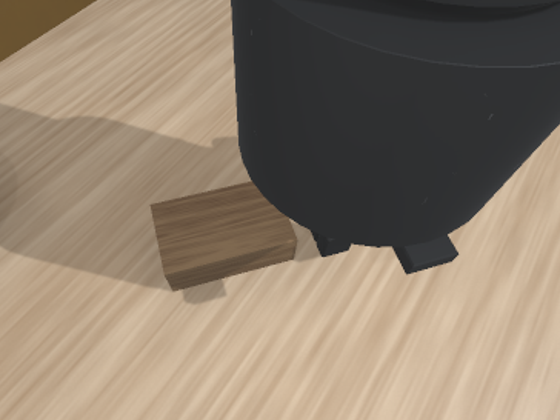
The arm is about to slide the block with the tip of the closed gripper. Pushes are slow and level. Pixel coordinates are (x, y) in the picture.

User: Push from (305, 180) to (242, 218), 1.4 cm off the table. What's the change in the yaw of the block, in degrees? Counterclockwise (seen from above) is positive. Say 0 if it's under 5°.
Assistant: 0
